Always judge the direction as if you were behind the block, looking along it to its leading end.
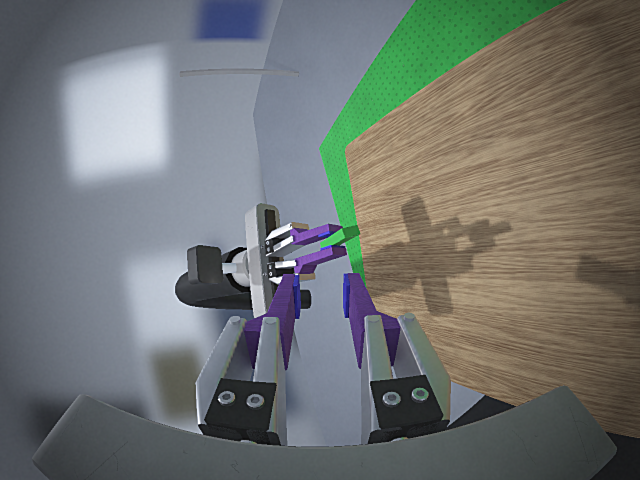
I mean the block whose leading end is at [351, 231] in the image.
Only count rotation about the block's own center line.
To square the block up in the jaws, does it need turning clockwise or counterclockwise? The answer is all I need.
Counterclockwise
